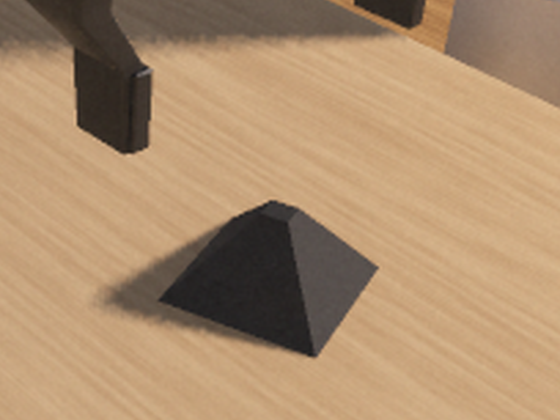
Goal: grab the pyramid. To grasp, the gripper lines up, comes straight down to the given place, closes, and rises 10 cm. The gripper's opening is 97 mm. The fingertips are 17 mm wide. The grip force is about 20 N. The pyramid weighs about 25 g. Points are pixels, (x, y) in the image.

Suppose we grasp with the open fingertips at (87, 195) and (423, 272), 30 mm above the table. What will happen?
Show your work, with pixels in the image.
Way in: clear.
Between the pads: nothing. They close 8 mm short of it.
Answer: The fingers miss it, and close on air.
